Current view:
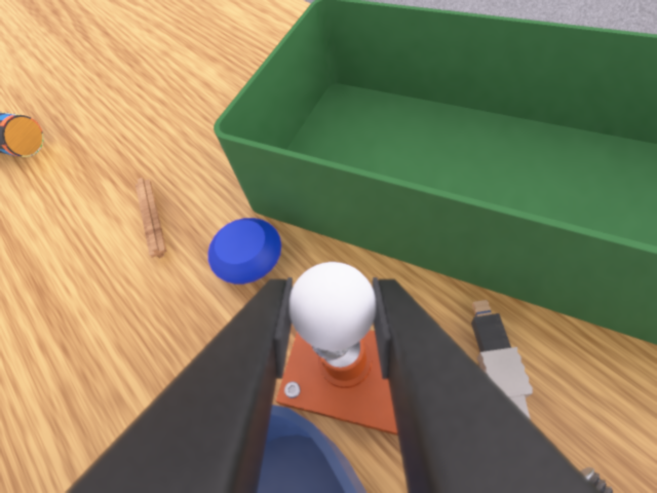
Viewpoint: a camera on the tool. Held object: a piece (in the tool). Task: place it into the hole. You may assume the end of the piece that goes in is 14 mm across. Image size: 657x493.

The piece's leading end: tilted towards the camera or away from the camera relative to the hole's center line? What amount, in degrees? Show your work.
If it were straight, the piece would be seen about 20° from end-on
It's seen about 18° from end-on
Its top leans 20 - 18 = 2° towards the camera, so its leading end points away from the camera
=> 2 degrees away

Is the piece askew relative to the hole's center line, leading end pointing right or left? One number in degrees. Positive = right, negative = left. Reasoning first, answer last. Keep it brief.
Leading end at (331, 340)
30 mm back along its center line: (332, 304)
If it were straight, that would be at (317, 304)
The difference has a component of 14.3 px right
At about 3.69 px/mm, that's 14.3 / 3.69 = 3.9 mm
Its top leans asin(3.9 / 30) = 7° that way, so its leading end points left
=> -7
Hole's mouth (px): (340, 346)
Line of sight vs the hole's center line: 18 degrees
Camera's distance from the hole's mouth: 15.1 cm
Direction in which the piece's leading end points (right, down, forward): [-0.01, 0.52, 0.85]
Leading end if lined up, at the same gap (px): (336, 336)
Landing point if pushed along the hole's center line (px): (335, 350)
